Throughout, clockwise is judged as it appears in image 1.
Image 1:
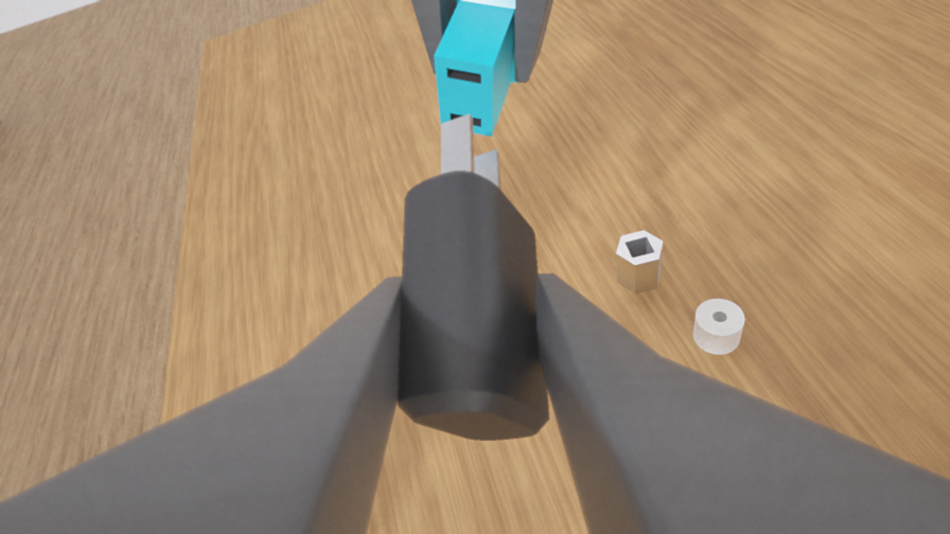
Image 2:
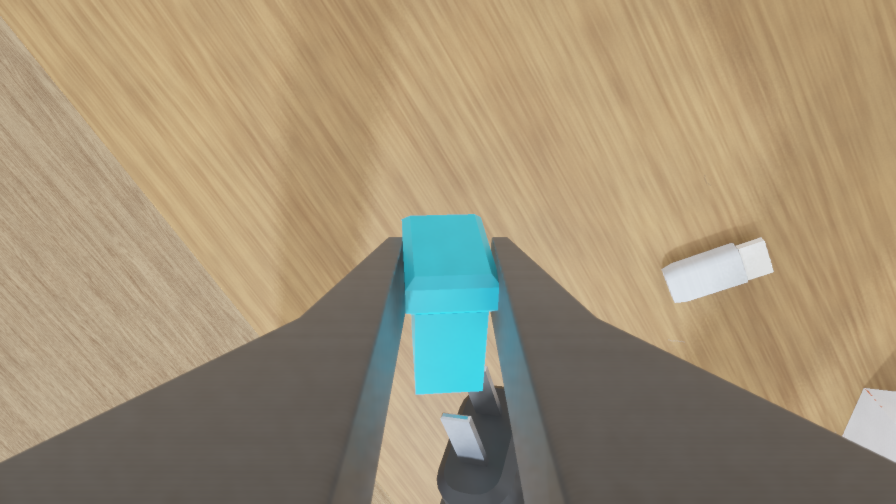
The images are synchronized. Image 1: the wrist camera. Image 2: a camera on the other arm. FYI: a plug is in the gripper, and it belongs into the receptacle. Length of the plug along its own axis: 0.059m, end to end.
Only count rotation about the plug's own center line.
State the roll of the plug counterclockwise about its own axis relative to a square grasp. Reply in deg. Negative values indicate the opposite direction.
26
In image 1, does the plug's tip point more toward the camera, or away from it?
away
